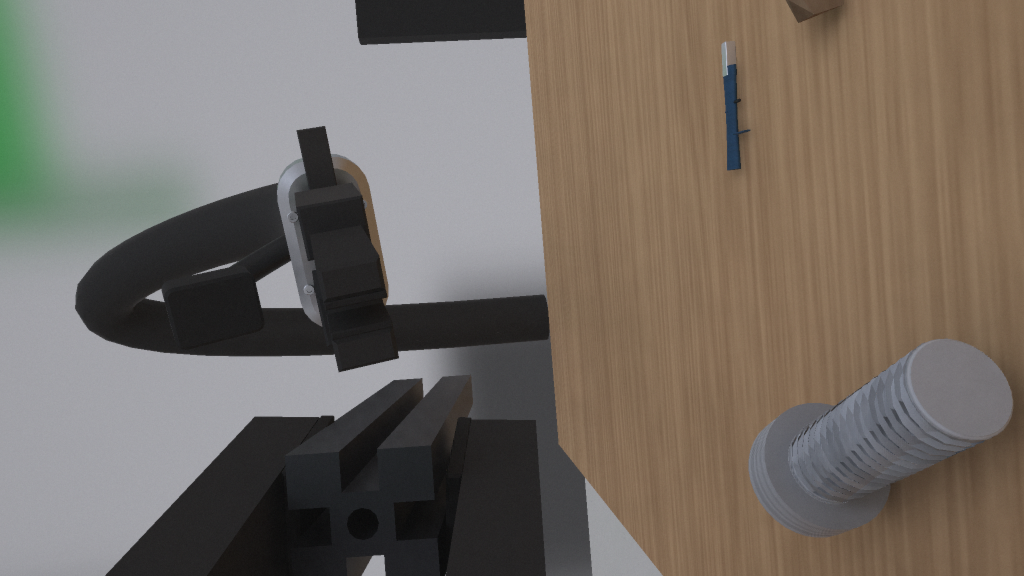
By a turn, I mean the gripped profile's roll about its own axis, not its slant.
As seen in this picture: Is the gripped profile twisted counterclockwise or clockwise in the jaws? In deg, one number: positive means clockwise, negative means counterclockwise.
-5
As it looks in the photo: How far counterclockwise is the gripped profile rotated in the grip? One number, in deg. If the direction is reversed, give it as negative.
+5
